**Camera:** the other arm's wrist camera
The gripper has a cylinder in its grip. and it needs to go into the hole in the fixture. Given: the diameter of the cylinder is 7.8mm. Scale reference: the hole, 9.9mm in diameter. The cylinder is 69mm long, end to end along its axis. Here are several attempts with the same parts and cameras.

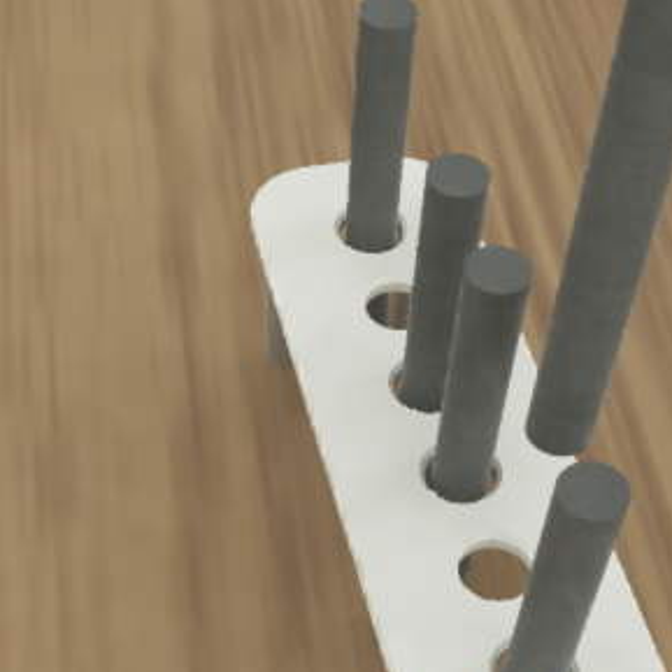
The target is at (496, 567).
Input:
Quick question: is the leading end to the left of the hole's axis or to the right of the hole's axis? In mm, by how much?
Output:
3.2 mm right

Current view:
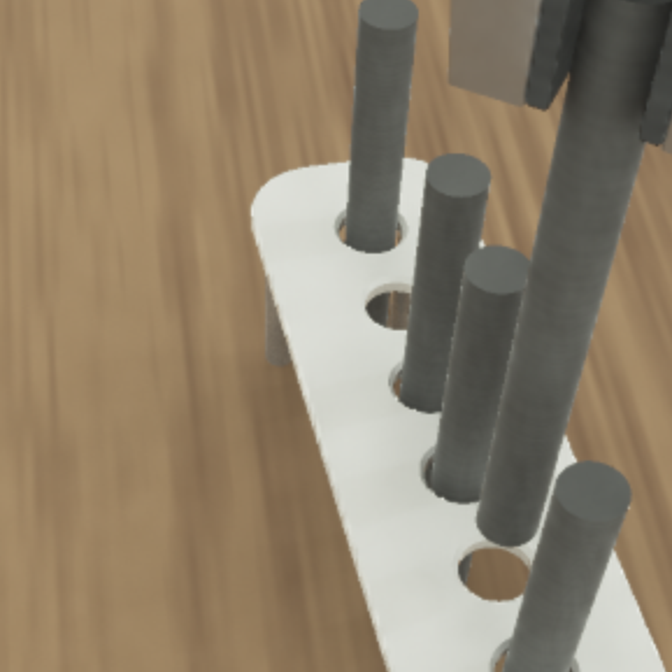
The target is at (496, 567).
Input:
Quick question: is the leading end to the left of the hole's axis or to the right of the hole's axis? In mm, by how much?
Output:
0.0 mm

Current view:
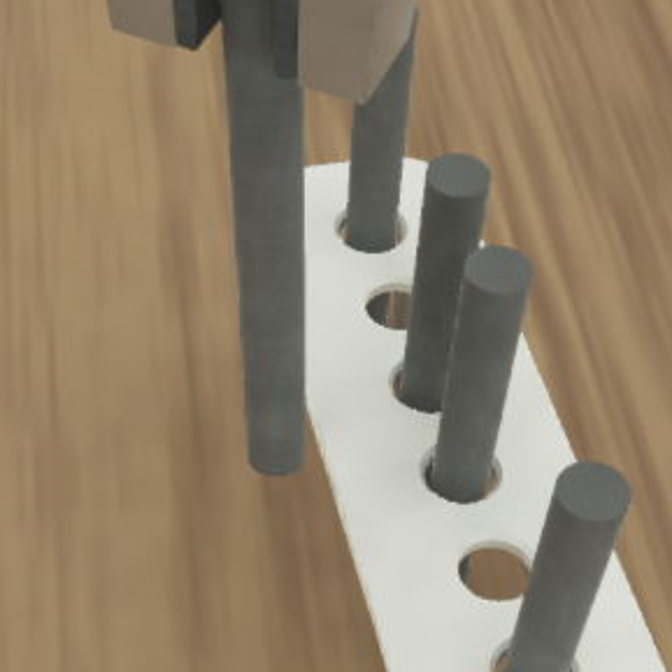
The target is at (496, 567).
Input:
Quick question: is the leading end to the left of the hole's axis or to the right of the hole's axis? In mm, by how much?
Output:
30.2 mm left

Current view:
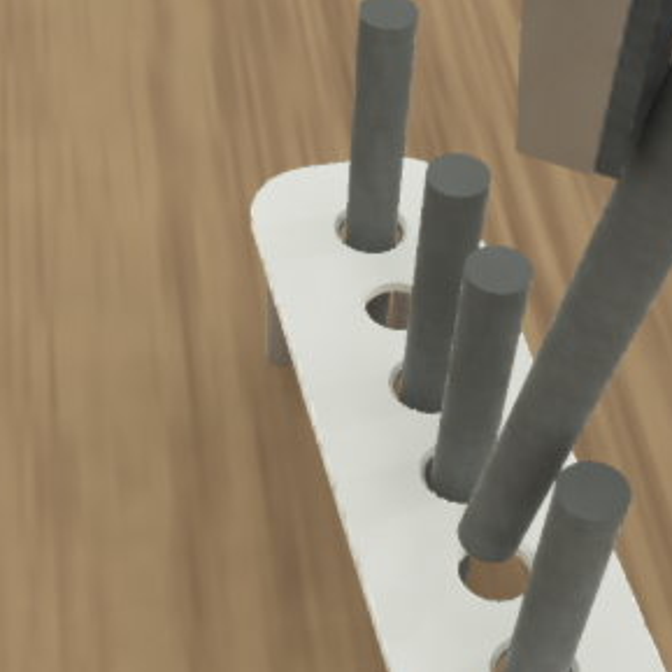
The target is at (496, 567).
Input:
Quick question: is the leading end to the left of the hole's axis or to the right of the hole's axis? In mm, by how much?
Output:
1.9 mm left

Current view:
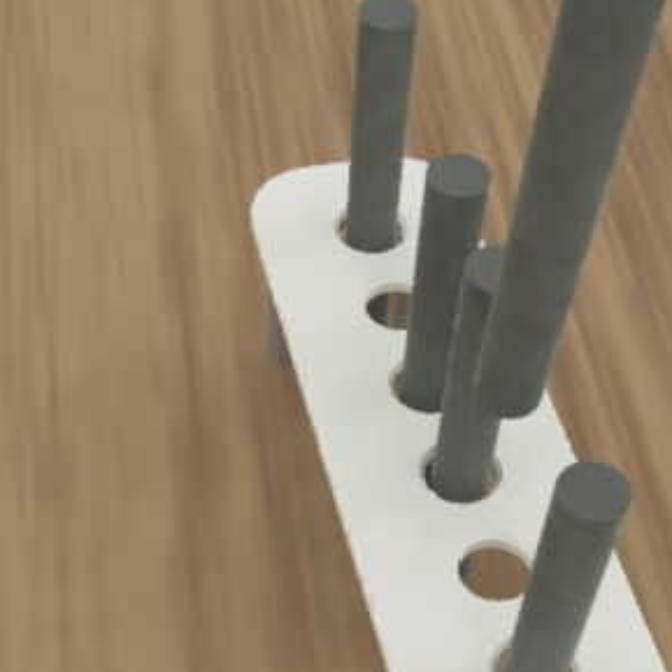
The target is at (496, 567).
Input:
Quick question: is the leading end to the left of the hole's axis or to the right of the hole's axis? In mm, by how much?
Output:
3.4 mm left

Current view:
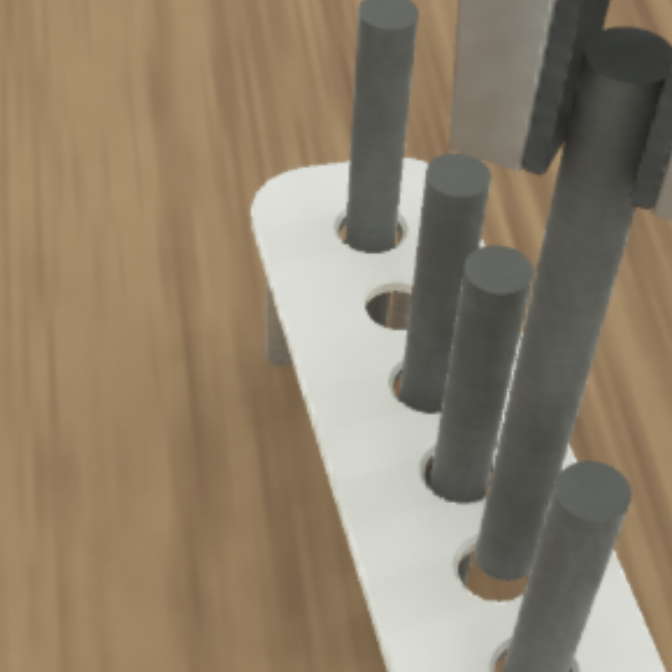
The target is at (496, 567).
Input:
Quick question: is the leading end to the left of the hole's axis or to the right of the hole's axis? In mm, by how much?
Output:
0.7 mm right

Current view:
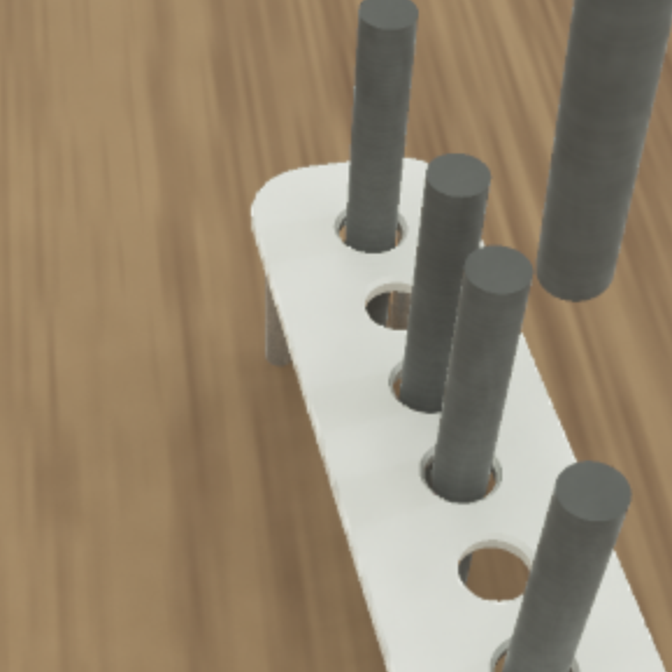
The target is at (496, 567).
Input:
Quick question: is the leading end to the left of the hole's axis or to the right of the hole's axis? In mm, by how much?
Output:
0.5 mm right

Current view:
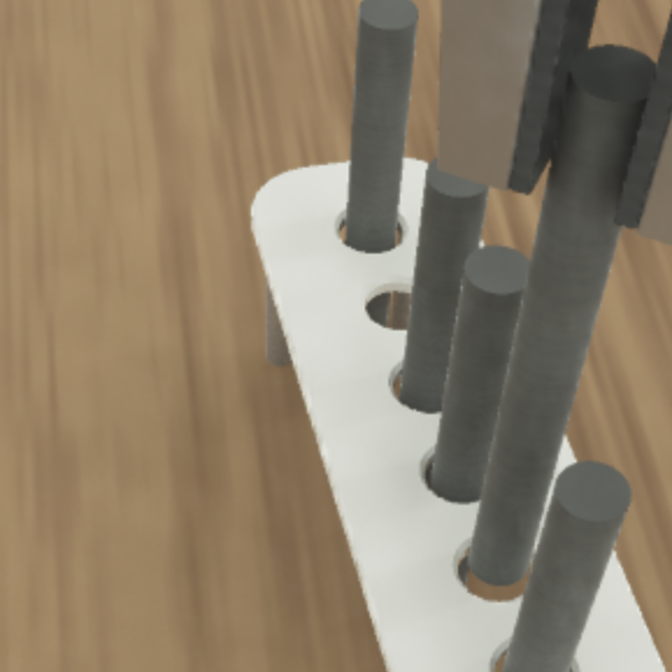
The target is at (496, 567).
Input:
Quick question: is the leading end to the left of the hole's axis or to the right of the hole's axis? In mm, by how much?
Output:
0.1 mm right
